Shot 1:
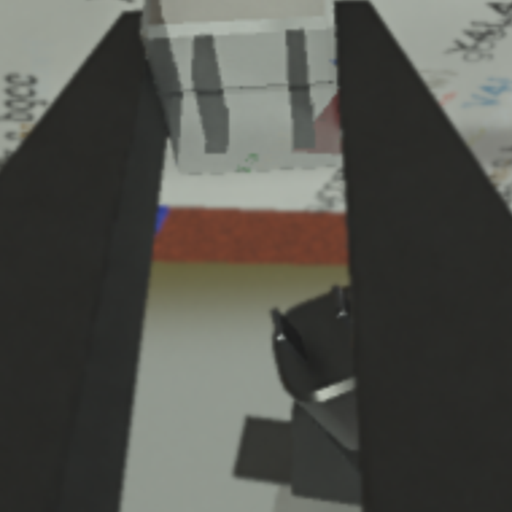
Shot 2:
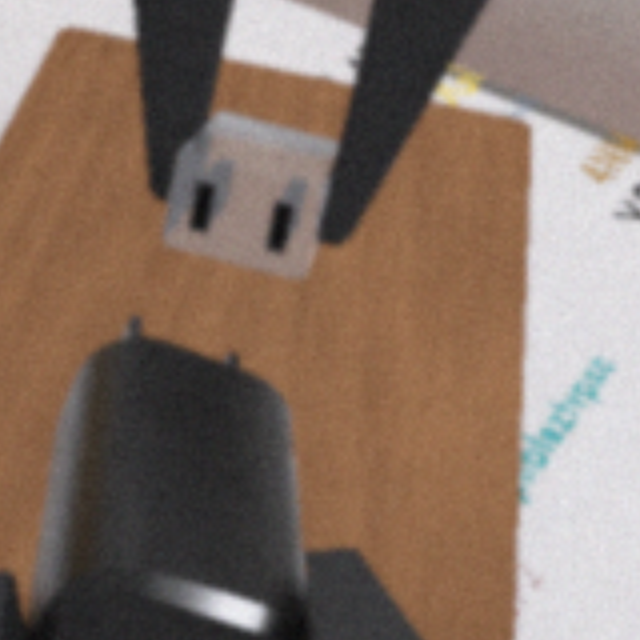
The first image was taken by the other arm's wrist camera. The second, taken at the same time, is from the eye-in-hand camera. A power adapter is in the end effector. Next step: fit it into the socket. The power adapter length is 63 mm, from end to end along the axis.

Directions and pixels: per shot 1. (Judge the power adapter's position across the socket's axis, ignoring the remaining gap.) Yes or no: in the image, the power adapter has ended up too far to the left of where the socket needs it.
No

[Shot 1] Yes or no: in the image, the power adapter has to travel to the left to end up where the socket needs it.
Yes

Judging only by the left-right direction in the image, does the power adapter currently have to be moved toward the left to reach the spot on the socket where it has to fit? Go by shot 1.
Yes

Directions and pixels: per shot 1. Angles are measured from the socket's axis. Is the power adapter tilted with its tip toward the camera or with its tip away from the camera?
It's tilted 3.9° with its tip toward the camera.

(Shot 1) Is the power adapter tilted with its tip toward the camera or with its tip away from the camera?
It's tilted 3.9° with its tip toward the camera.

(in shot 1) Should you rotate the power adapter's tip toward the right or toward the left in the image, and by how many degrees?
Toward the right, 13.4°
